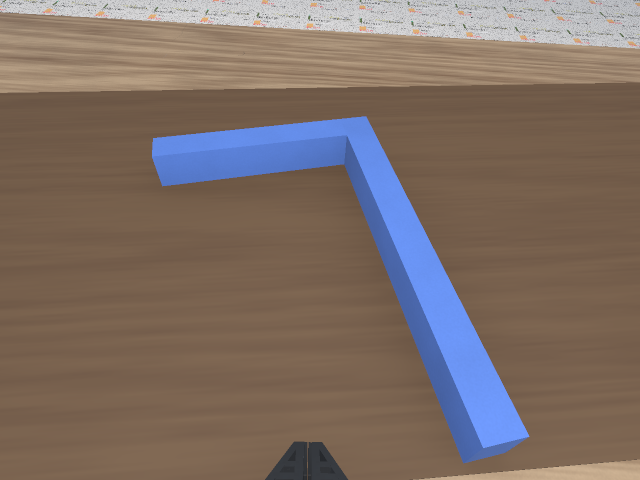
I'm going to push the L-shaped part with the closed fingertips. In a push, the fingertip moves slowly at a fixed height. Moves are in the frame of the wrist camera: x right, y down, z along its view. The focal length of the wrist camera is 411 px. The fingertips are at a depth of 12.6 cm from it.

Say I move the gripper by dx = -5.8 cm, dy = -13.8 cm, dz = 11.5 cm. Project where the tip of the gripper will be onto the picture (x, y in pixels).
(214, 116)

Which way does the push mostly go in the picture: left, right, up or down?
up

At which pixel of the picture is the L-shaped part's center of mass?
(340, 206)

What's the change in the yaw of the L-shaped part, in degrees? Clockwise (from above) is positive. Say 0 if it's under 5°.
20
